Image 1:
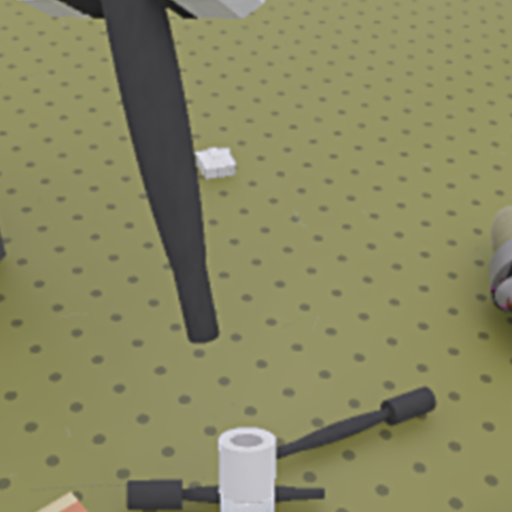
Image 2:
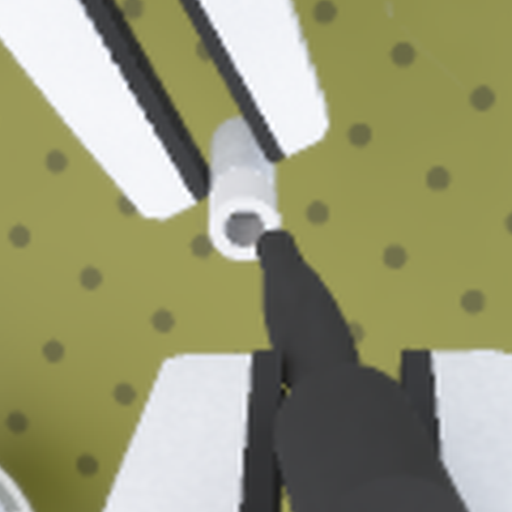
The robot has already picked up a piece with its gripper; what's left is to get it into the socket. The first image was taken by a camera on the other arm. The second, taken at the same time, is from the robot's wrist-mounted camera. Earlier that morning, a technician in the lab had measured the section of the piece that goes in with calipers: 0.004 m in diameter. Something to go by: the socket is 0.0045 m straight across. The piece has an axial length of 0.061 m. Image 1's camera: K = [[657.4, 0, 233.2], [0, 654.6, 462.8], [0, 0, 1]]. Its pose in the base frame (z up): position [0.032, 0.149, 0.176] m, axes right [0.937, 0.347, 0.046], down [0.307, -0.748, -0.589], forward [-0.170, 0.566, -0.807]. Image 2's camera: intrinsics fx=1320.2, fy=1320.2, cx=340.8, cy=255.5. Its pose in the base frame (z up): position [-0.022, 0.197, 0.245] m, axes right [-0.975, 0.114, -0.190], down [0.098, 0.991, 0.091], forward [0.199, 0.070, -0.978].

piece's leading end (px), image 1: (204,337)
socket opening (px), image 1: (247,439)
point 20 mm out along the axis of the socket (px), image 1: (246,293)
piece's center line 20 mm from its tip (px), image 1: (167,162)
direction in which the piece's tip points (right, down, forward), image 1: [0.17, 0.81, 0.57]
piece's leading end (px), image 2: (275,247)
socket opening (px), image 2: (244,229)
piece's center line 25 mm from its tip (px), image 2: (307,332)
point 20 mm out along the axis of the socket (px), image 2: (247,321)
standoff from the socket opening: 15.5 mm
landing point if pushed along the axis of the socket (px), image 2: (270,182)
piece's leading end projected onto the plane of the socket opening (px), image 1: (207,451)
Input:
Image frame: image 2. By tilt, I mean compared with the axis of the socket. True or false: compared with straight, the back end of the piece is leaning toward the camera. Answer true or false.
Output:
true
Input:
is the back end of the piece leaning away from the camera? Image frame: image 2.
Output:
no
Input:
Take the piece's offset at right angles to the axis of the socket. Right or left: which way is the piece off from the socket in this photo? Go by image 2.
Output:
It's off to the right.
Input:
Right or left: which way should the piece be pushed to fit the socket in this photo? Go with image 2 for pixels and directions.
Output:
It should be pushed to the left.
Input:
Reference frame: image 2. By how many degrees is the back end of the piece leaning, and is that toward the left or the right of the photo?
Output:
4°, toward the right.
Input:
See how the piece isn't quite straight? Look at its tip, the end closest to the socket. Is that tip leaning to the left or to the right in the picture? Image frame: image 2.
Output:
Left
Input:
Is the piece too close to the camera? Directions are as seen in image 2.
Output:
Yes.
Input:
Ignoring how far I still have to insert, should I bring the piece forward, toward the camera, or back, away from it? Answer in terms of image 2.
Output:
I should bring it back.
